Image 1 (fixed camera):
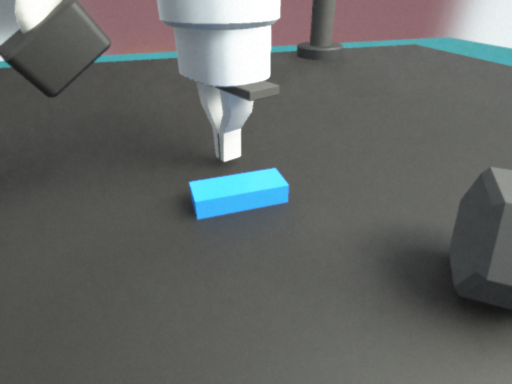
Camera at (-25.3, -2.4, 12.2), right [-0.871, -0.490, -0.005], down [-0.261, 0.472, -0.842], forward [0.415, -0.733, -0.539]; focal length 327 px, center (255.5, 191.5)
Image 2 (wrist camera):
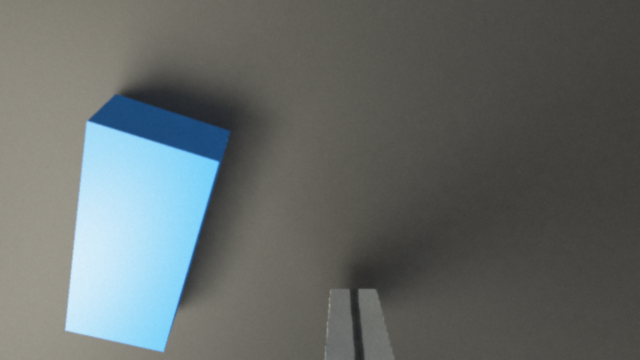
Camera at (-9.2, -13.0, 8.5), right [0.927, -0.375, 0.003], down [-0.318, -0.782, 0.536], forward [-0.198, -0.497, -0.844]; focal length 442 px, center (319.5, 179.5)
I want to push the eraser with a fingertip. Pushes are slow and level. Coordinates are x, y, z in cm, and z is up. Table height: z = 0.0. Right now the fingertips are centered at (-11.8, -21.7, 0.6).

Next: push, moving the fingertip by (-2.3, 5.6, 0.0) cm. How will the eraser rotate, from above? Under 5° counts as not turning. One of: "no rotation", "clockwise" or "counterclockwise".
counterclockwise

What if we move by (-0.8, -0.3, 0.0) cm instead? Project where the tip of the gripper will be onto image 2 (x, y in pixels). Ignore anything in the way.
(327, 325)
